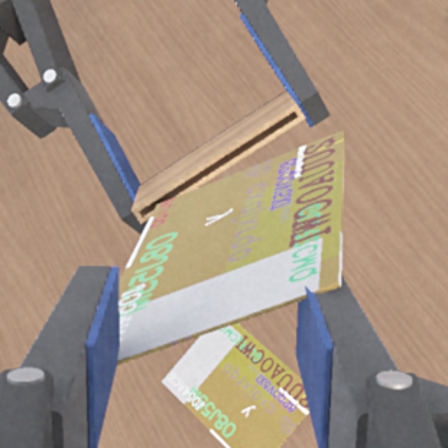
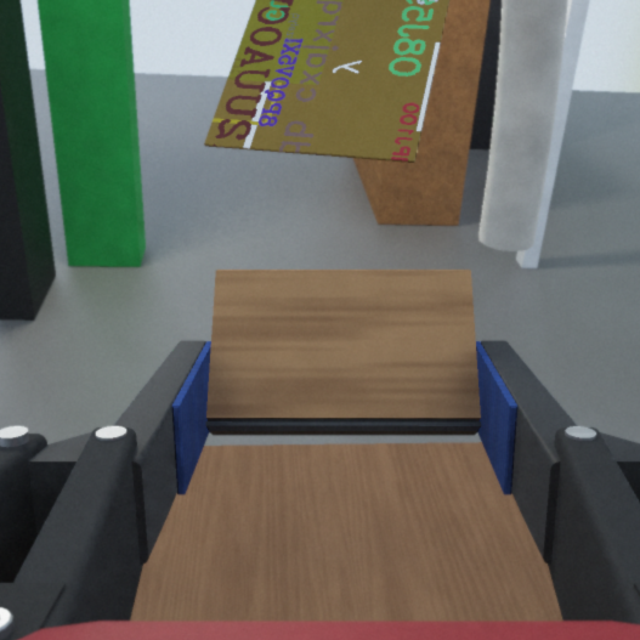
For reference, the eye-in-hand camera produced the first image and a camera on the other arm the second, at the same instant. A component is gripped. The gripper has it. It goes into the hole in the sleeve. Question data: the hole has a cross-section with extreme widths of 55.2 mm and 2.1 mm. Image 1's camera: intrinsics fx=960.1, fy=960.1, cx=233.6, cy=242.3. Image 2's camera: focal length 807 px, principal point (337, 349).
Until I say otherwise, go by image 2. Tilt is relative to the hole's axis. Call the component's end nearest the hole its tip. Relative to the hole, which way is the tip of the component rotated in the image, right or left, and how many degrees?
Left, 12 degrees

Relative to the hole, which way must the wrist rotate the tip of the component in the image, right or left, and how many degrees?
Right, 12 degrees

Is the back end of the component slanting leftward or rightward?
It slants rightward.

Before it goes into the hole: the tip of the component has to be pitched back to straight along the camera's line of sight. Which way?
Away from the lens

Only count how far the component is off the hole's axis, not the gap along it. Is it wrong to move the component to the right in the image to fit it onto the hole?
No

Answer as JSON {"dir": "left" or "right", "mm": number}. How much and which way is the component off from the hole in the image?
{"dir": "left", "mm": 9.1}

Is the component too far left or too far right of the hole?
left
